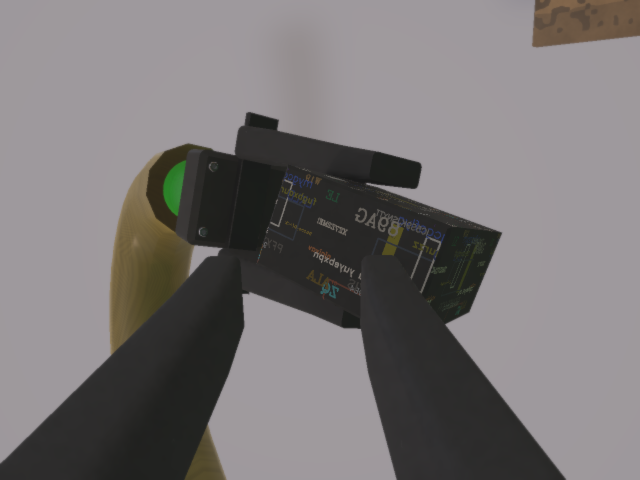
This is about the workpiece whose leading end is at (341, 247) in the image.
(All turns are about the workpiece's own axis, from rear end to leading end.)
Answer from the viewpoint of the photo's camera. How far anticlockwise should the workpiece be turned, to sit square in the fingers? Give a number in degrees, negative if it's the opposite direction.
10.0
